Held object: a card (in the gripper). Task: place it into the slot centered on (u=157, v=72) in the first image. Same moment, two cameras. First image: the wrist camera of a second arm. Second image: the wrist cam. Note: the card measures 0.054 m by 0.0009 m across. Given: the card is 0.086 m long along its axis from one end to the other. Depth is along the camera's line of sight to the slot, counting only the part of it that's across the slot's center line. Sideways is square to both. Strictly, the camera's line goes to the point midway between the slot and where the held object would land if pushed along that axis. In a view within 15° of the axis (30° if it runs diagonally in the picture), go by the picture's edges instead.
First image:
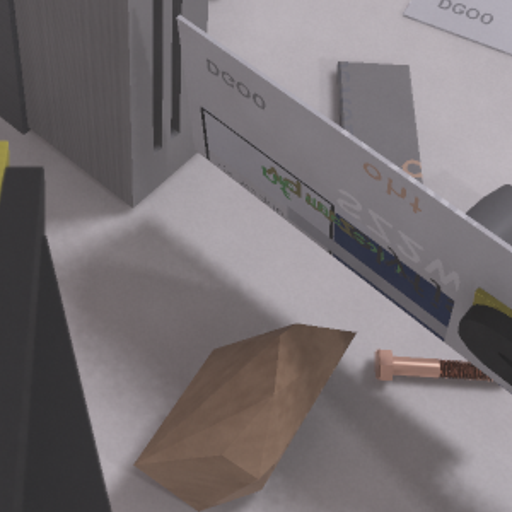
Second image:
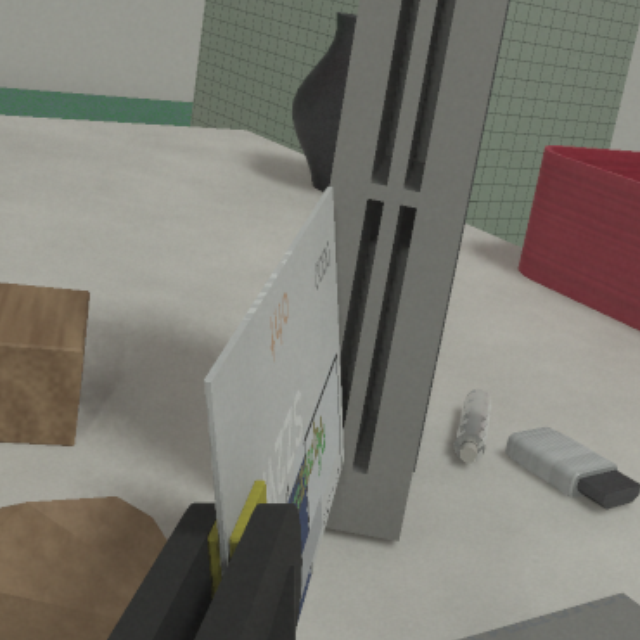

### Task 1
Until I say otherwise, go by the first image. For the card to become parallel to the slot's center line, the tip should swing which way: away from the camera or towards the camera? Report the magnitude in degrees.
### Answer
Away, 2°

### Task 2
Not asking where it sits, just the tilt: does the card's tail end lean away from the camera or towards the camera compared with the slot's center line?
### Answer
Away

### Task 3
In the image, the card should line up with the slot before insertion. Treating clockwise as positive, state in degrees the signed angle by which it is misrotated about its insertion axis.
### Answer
-11°

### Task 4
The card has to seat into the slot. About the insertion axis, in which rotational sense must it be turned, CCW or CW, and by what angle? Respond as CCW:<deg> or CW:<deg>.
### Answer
CW:11

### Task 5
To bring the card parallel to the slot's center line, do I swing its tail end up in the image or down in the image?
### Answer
Up

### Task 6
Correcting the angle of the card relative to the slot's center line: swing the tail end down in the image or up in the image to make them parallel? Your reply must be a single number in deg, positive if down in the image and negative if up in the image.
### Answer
-2

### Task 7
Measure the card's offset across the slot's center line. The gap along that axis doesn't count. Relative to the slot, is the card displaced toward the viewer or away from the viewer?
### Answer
Toward the viewer

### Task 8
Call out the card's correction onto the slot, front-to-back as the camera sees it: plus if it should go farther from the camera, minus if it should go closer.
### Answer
+5.6 mm

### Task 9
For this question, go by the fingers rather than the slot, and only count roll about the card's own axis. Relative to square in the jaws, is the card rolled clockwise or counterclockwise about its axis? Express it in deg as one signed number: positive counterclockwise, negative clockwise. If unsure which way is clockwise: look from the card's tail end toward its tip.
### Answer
0
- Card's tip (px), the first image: x=187, y=87
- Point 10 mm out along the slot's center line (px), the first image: x=191, y=94
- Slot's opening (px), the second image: x=351, y=338
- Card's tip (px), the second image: x=336, y=329
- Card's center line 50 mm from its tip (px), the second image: x=287, y=454
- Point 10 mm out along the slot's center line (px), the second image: x=345, y=355
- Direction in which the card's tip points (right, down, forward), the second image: [0.04, -0.35, 0.94]
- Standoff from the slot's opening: 10.9 mm
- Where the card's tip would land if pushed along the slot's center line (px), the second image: x=343, y=312
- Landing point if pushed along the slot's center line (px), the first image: x=150, y=62
